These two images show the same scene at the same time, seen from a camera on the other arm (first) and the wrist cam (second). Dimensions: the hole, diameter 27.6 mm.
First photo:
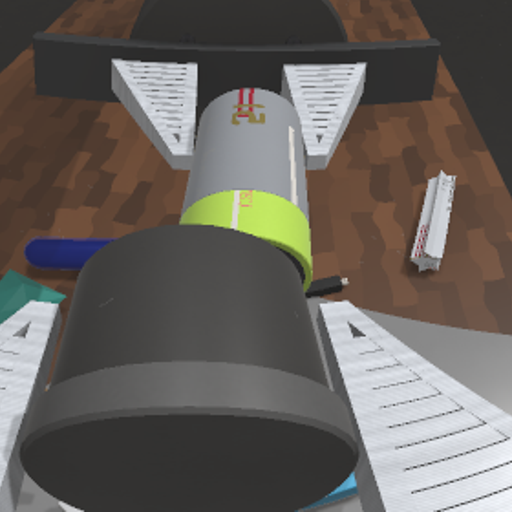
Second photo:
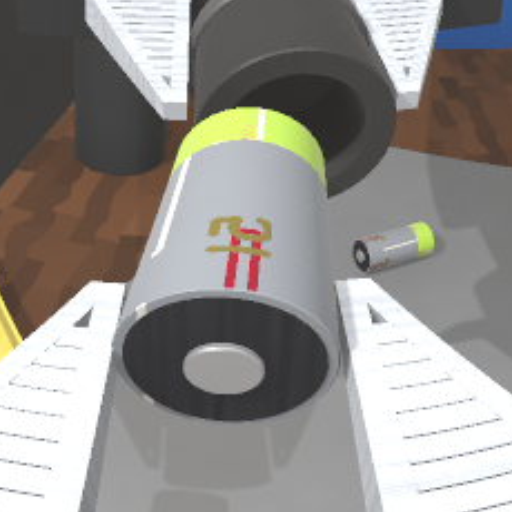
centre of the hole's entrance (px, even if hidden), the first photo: [189, 302]
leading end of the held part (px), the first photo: [240, 279]
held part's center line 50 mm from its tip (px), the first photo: [250, 128]
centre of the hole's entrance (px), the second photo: [297, 134]
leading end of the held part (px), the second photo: [250, 169]
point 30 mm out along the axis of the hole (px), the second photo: [322, 240]
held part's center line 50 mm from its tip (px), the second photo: [224, 365]
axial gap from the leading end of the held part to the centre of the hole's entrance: 7.8 mm
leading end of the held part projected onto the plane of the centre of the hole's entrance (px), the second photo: [247, 144]
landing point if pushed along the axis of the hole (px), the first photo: [243, 308]

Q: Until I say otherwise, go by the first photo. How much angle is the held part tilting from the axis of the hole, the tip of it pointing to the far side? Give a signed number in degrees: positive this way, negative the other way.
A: 7.4

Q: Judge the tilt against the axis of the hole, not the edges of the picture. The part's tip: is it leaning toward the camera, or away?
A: away

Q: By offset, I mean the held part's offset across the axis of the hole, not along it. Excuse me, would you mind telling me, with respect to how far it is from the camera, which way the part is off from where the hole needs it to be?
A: Too far from the camera

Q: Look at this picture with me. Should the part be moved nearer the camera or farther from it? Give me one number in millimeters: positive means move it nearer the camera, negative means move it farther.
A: +2.6 mm

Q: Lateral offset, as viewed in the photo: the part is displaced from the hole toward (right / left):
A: Right

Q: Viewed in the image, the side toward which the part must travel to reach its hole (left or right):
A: Left

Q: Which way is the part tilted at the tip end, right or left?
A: Left

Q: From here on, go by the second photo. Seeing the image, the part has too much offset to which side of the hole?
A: The left

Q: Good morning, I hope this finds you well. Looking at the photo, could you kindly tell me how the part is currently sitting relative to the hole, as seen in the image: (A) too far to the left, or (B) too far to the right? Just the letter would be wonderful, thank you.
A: A
